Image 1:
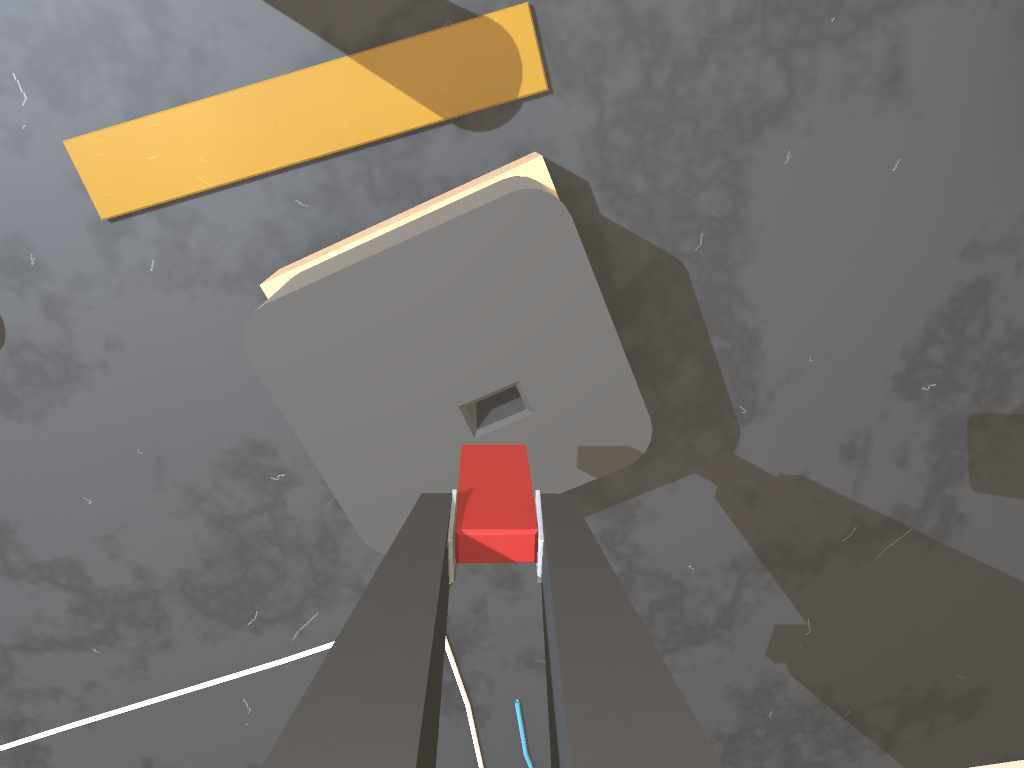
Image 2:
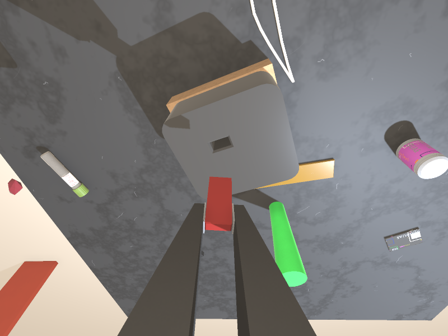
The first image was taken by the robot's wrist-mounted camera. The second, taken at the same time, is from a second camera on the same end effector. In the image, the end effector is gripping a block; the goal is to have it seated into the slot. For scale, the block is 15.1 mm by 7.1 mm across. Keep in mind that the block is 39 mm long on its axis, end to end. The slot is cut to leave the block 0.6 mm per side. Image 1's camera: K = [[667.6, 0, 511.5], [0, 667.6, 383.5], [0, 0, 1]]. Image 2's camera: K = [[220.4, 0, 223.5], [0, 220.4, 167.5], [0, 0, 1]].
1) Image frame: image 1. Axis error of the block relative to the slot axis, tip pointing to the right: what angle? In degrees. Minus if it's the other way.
1

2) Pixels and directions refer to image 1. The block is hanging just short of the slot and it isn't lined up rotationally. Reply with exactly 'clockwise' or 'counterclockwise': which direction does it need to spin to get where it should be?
counterclockwise

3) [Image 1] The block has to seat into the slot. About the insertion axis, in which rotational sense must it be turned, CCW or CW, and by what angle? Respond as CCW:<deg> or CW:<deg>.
CCW:25

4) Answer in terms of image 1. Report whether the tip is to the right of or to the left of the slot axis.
Left

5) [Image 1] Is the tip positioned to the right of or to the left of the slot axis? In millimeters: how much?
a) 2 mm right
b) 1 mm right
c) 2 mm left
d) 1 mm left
c

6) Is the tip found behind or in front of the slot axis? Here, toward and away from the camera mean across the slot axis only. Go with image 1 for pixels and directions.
In front

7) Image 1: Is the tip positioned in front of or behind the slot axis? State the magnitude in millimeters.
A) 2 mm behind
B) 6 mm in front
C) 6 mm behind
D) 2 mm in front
B

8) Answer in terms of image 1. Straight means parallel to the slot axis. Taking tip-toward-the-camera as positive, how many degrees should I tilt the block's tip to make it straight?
3 degrees

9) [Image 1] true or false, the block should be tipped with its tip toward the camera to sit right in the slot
true
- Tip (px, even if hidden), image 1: (493, 457)
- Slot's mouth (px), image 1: (496, 410)
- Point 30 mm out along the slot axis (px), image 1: (501, 458)
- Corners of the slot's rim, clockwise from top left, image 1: (465, 409), (516, 387), (527, 411), (477, 432)
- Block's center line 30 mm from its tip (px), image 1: (495, 522)
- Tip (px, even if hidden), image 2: (220, 180)
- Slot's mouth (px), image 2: (220, 144)
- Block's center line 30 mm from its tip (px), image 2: (218, 214)
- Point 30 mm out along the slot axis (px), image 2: (218, 165)
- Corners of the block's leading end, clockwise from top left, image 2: (210, 176), (230, 177), (229, 183), (210, 182)
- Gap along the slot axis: 40 mm
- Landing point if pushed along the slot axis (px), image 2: (222, 150)
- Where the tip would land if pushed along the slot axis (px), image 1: (488, 392)

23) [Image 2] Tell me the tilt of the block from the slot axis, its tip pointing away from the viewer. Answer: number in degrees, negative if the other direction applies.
-3

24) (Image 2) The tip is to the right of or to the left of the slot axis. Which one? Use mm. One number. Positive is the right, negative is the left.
2

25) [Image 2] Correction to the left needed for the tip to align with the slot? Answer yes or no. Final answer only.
Yes
